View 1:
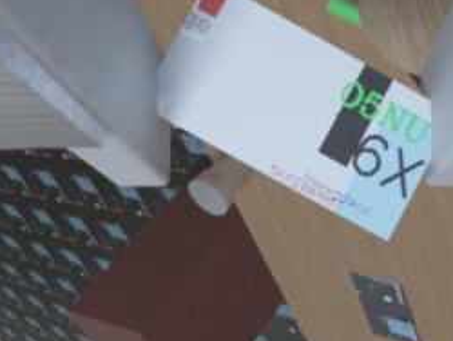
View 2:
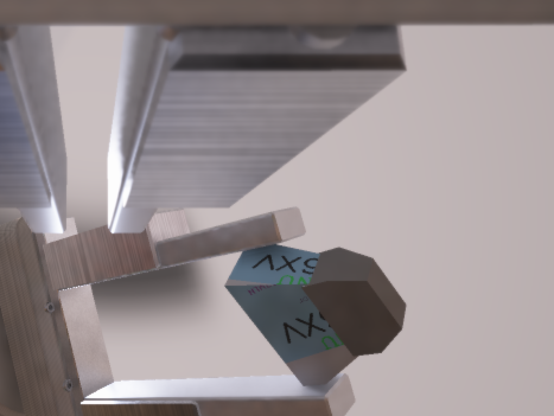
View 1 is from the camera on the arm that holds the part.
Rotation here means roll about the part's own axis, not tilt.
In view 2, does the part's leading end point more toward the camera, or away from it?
Toward
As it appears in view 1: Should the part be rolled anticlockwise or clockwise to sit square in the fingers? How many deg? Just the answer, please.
Anticlockwise, 29°
